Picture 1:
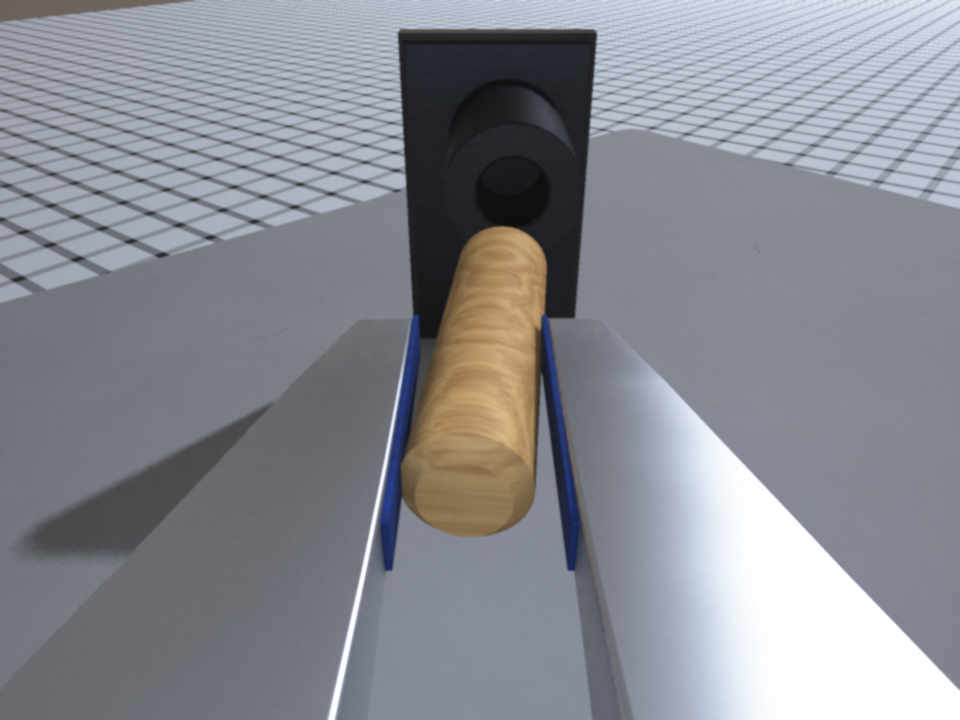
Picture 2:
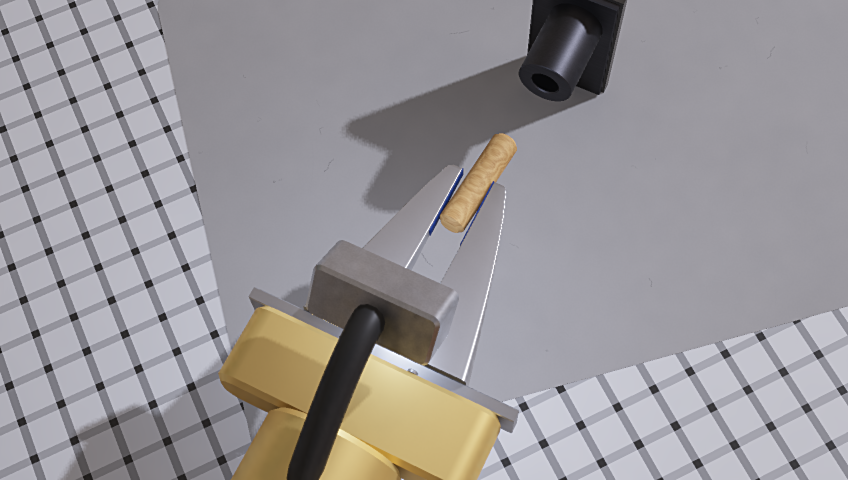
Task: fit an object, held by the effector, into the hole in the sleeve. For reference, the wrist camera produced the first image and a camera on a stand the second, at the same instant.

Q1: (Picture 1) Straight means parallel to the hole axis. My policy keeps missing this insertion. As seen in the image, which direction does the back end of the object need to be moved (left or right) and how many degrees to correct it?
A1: Right, 6 degrees
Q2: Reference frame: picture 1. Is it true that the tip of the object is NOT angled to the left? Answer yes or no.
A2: yes
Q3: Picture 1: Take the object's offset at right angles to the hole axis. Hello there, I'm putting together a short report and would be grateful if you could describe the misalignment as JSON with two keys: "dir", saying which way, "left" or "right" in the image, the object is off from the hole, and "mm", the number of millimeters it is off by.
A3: {"dir": "left", "mm": 2.6}
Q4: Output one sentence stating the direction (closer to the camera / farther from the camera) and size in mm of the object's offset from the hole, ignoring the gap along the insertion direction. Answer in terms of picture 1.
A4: The object is 2.9 mm closer to the camera.
